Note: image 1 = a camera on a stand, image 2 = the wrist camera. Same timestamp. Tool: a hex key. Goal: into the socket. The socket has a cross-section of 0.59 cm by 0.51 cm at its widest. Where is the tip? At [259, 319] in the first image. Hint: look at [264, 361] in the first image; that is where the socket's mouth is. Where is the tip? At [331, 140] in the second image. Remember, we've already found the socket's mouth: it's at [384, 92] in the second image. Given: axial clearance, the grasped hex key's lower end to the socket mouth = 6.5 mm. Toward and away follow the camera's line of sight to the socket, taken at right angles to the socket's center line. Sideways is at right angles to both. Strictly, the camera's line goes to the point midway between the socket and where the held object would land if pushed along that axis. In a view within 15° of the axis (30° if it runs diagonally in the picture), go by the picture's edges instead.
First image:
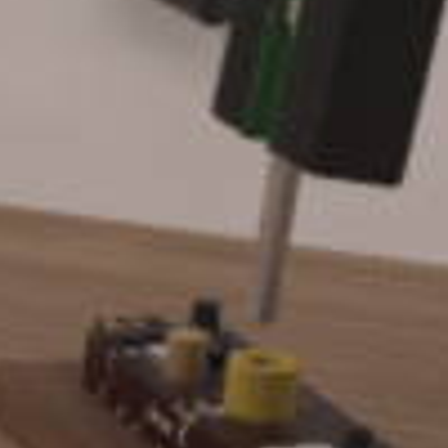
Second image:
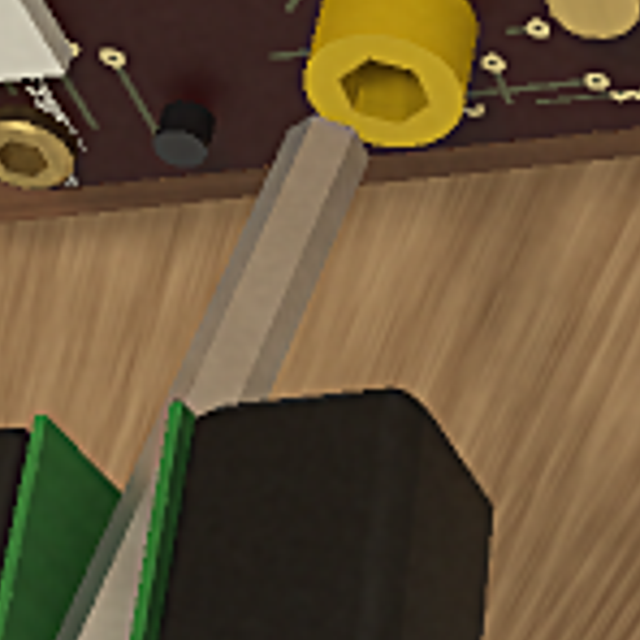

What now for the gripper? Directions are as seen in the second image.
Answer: Tilt the hex key's tail end 8° to the right and 4° nearer to the camera, pivoting on its tip. Shift the hex key 3 mm to the right and 1 mm further from the camera. Then slide it straight in.
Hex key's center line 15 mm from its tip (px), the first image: [276, 218]
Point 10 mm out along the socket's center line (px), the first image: [271, 291]
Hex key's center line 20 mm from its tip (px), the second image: [223, 384]
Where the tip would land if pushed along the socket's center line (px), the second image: [347, 70]
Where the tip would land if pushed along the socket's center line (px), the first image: [254, 365]
